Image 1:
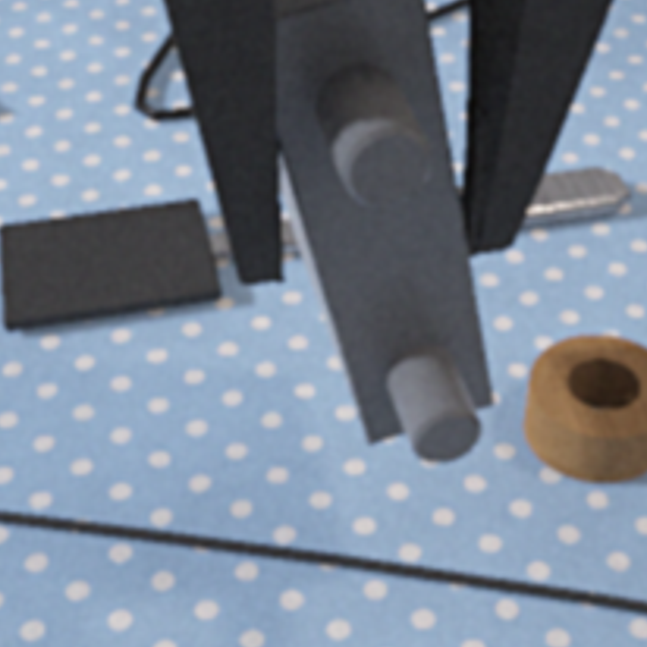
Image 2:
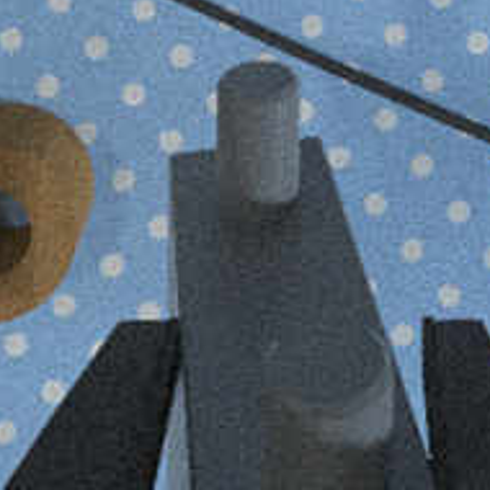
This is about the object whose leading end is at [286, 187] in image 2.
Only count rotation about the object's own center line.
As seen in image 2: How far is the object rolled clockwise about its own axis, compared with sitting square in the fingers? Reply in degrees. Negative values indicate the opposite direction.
-12
